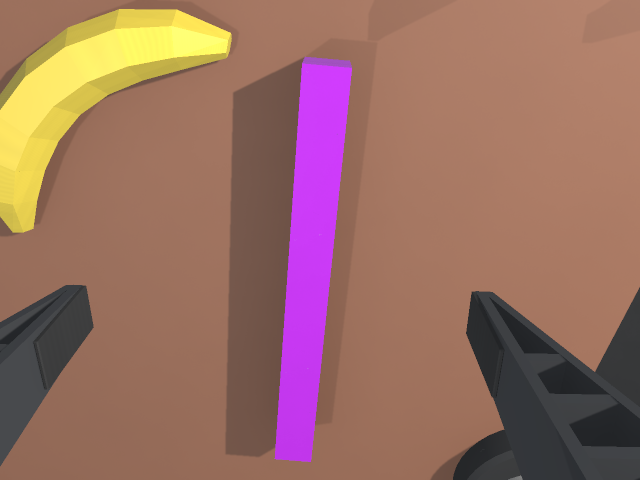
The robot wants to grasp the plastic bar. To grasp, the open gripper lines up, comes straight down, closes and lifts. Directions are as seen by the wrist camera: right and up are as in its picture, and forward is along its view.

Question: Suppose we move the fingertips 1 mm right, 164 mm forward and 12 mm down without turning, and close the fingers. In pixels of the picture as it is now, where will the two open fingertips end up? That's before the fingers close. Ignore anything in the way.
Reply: (227, 291) and (383, 293)

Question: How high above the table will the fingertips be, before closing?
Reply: 24 mm

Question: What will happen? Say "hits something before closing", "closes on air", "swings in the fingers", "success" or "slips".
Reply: success
